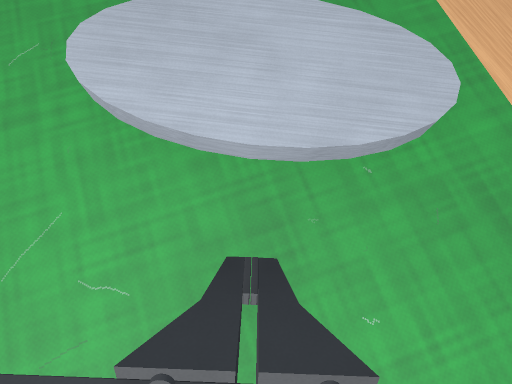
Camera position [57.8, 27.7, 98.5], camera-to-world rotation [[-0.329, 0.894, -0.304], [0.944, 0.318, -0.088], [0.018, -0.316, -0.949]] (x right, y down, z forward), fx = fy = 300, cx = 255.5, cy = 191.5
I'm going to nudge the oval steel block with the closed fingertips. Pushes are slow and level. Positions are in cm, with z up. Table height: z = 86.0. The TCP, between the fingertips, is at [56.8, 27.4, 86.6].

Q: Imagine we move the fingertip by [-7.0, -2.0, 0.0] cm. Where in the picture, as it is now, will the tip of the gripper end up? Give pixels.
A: [260, 100]

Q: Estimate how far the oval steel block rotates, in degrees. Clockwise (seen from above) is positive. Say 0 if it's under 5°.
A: 0
